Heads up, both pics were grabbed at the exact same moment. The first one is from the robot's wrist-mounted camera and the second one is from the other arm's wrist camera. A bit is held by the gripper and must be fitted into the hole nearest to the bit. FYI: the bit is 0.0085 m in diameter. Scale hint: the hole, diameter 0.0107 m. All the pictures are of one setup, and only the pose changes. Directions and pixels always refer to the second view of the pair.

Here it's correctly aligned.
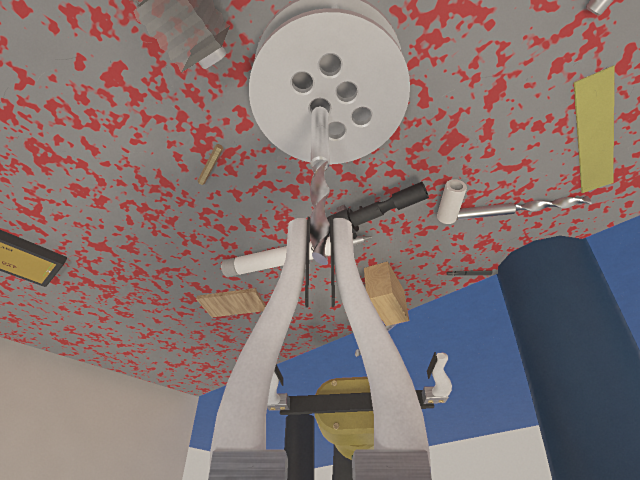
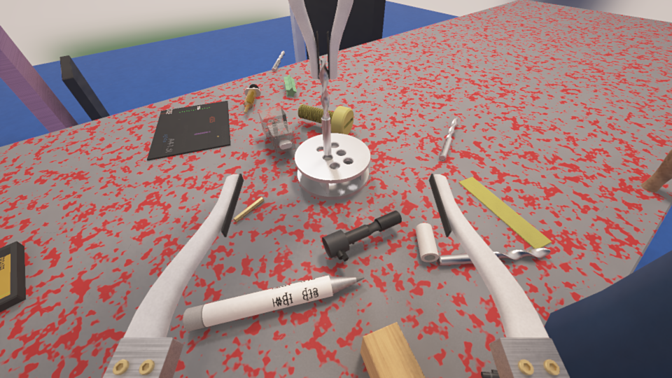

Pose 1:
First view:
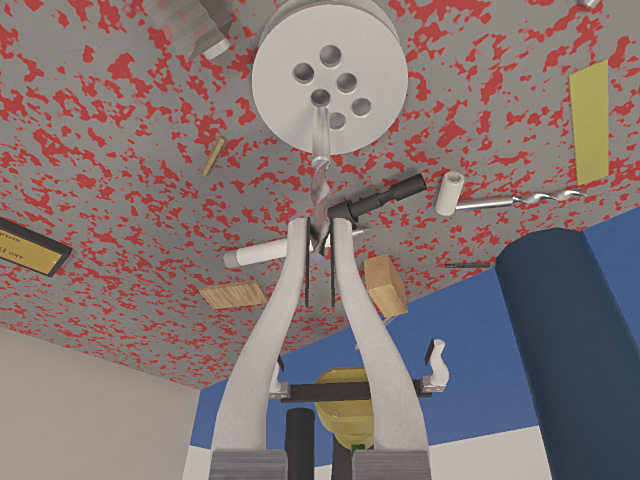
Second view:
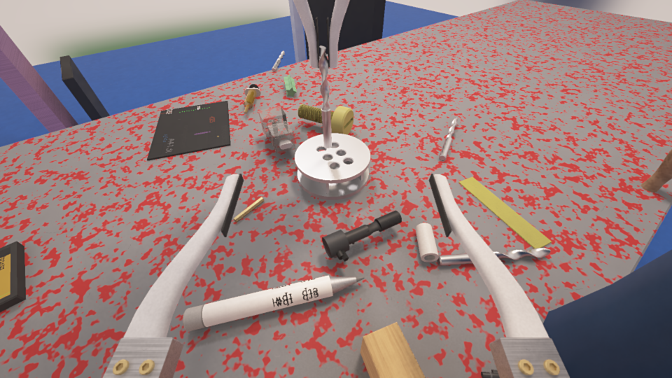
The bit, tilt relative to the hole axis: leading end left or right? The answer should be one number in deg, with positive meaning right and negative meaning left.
0.4
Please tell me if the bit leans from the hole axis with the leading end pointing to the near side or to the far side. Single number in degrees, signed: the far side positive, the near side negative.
0.0
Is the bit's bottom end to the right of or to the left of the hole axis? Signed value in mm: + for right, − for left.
0.7
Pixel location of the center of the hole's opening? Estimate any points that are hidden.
(327, 156)
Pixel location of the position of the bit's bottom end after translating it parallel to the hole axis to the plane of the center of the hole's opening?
(328, 157)
